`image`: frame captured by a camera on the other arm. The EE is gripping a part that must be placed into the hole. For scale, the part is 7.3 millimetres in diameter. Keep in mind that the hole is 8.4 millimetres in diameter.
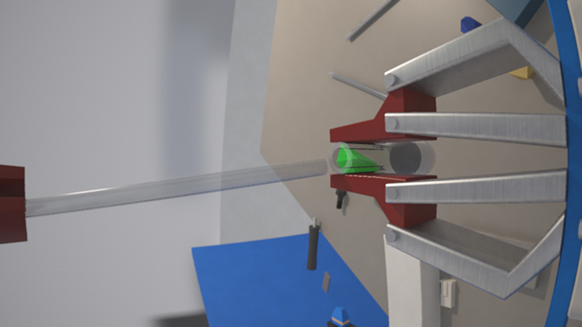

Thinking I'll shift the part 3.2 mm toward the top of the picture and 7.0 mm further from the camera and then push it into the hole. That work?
Not yet. That move goes the wrong way. Swing the part's rear end 6° toward the top of the picture and 20° nearer to the camera, pivoting on its tip. Move the part 3.2 mm toward the top of the picture and 7.0 mm nearer to the camera. Then slide it straight in.
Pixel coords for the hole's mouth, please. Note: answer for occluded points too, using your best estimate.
[339, 158]
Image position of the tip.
[323, 166]
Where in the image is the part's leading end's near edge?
[327, 166]
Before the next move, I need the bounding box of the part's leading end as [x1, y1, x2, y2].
[320, 157, 327, 174]
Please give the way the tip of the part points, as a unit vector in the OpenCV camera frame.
[0.94, -0.13, 0.32]
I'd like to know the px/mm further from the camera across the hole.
1.8
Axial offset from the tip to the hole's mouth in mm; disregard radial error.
2.2 mm
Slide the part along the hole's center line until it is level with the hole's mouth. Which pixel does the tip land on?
[327, 166]
